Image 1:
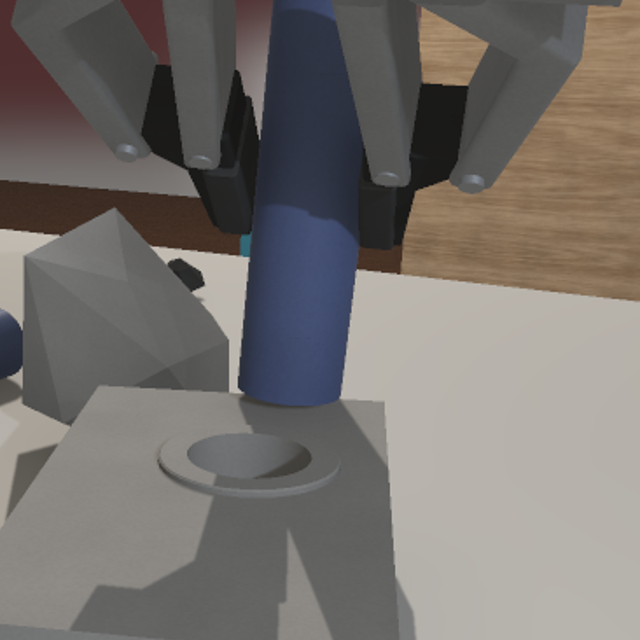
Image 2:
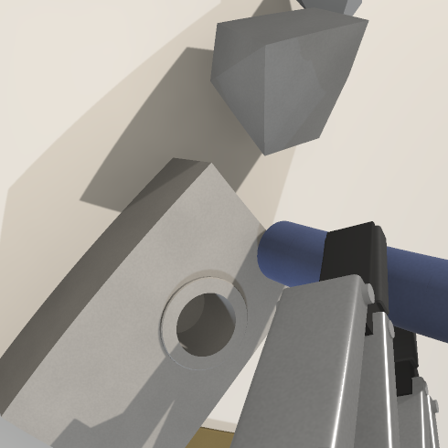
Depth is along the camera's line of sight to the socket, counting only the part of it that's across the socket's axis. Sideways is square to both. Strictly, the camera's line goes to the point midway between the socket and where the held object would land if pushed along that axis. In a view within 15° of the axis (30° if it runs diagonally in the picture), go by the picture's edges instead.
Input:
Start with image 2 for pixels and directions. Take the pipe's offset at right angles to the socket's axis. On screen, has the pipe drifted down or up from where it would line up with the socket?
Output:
Up

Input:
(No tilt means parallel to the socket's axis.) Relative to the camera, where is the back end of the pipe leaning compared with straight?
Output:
Away from the camera

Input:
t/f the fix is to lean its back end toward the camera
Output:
true

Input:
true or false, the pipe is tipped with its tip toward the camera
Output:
true

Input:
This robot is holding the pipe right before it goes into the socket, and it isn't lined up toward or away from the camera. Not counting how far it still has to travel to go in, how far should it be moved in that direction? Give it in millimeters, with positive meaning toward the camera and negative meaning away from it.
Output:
+16 mm

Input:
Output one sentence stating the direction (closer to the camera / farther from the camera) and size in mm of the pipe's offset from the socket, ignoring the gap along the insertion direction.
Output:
The pipe is 16 mm farther from the camera.

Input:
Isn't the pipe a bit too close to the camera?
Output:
No
